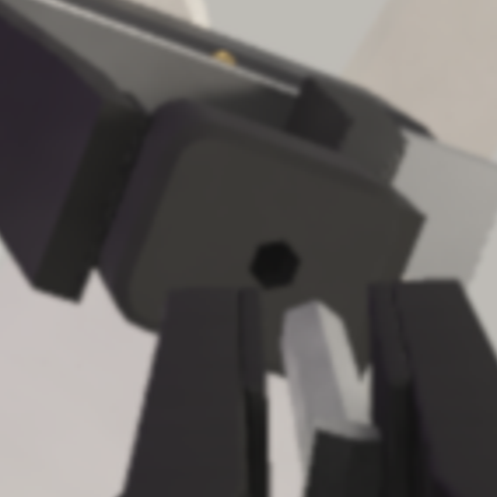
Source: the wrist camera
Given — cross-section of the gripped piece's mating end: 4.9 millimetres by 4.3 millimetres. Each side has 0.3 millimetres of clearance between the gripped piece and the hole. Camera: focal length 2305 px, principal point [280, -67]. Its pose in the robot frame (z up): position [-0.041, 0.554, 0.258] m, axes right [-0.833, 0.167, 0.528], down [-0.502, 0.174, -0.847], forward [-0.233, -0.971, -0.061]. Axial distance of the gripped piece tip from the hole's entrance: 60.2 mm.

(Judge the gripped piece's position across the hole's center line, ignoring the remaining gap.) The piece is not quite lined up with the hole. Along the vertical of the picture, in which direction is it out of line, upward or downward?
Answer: Upward
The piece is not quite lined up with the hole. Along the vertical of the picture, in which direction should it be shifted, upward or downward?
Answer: Downward
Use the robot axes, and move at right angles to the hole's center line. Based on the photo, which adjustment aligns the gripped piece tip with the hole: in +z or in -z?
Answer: -z
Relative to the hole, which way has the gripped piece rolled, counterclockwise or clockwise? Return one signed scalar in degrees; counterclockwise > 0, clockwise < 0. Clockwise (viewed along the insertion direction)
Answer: +12
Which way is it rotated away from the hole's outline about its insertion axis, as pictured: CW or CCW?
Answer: CCW
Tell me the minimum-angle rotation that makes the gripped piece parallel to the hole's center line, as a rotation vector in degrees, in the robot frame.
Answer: [2, -1, 11]
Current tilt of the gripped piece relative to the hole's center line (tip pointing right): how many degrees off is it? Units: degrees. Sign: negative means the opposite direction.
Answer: +11
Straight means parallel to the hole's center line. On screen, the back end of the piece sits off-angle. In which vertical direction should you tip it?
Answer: Down
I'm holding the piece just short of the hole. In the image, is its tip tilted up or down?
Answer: Down
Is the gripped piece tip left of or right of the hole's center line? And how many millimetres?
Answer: Left, 10.2 mm
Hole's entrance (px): [275, 265]
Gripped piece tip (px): [311, 330]
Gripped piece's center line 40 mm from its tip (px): [340, 458]
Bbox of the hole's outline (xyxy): [249, 240, 300, 289]
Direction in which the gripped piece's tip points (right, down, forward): [-0.03, -0.02, 1.00]
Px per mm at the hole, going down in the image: 9.4
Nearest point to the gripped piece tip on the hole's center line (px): [436, 446]
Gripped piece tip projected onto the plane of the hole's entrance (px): [178, 175]
